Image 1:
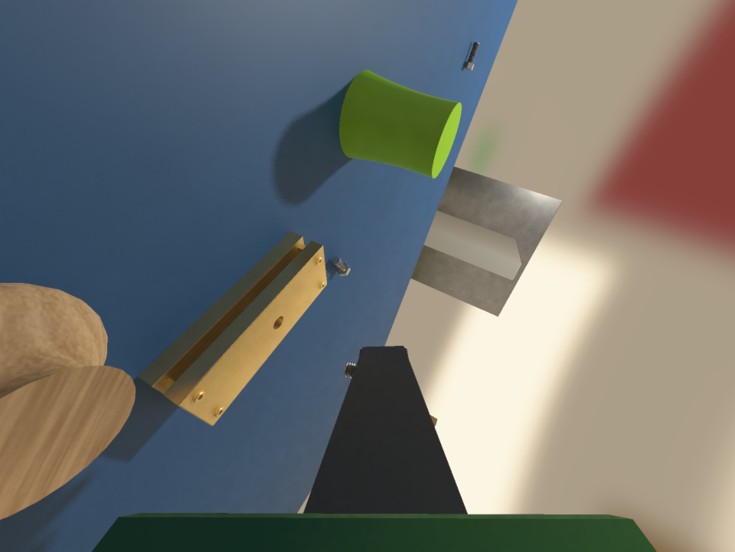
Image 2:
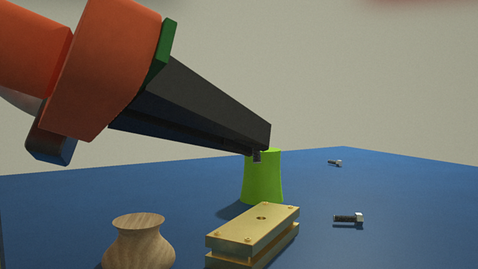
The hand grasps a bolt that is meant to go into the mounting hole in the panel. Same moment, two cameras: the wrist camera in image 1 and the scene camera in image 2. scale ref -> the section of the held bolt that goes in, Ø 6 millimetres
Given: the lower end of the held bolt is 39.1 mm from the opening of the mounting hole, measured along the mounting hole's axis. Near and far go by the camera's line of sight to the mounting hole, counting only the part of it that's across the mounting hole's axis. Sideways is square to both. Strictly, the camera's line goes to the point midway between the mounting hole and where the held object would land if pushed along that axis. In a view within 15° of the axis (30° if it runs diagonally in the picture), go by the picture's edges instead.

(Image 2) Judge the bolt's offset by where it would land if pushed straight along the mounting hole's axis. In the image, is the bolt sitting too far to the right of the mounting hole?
No

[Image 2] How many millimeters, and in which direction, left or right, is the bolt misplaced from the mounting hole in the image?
4 mm, left

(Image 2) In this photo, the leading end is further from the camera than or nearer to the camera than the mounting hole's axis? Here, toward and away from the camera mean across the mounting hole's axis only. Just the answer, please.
nearer

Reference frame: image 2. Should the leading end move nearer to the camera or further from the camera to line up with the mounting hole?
further

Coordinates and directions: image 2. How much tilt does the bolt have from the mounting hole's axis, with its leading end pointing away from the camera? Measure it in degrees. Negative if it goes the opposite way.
-17

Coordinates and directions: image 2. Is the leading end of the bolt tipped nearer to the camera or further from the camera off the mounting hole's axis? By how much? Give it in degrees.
nearer, 17°

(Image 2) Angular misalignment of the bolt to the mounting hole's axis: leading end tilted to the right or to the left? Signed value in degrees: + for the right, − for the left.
4

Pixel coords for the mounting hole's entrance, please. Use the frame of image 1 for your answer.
[278, 322]

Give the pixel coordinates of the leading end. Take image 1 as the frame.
[346, 369]

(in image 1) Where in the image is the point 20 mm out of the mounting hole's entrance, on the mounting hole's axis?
[314, 342]

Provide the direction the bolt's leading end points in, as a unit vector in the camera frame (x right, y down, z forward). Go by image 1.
[-0.96, -0.11, 0.26]

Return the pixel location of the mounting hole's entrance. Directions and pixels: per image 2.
[261, 218]

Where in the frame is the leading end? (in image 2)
[257, 163]

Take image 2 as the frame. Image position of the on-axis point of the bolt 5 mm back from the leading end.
[256, 155]

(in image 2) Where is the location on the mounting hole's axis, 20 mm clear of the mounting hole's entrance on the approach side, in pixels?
[261, 189]

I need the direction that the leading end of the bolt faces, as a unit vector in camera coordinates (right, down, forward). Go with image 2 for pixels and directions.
[0.04, 0.98, -0.20]

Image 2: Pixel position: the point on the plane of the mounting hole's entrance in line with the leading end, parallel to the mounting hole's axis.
[255, 219]

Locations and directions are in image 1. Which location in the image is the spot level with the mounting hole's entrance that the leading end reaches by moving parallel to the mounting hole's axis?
[271, 327]
